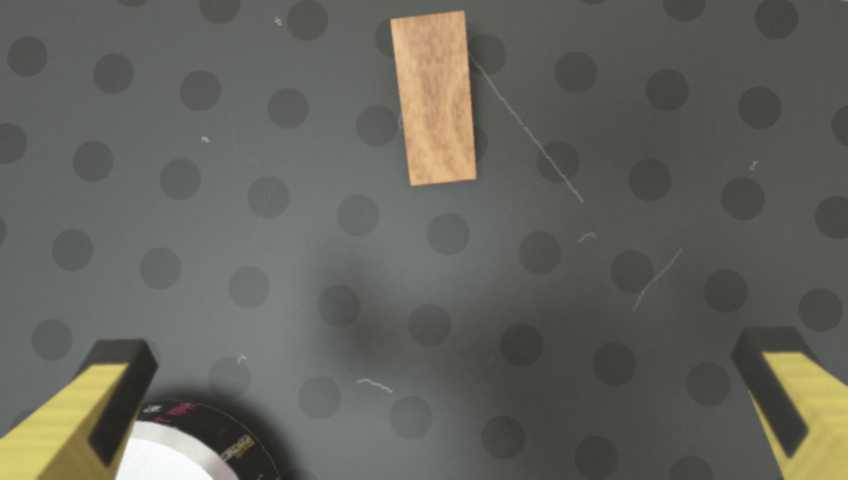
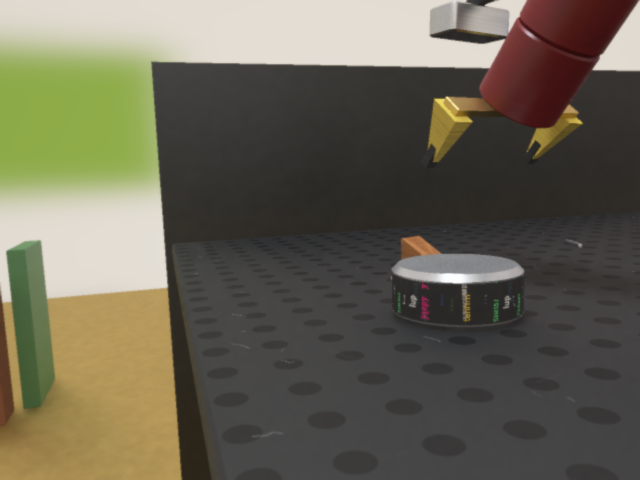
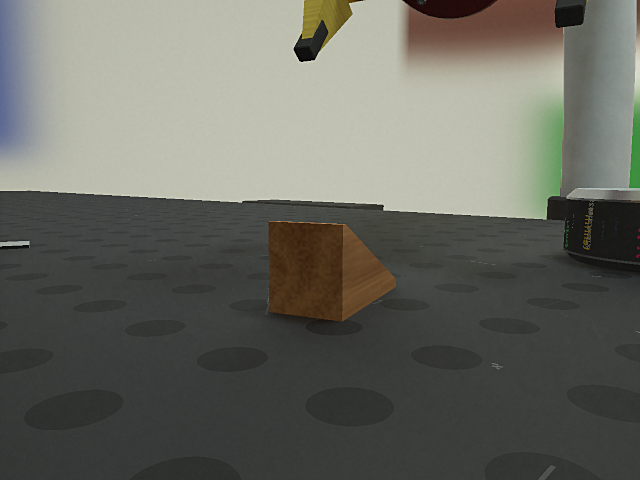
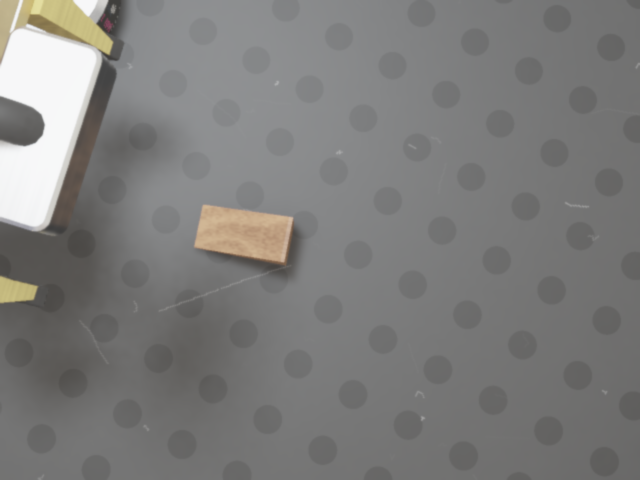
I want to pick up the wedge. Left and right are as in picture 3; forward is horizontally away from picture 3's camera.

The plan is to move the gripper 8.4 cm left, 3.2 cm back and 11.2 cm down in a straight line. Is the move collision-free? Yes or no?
No
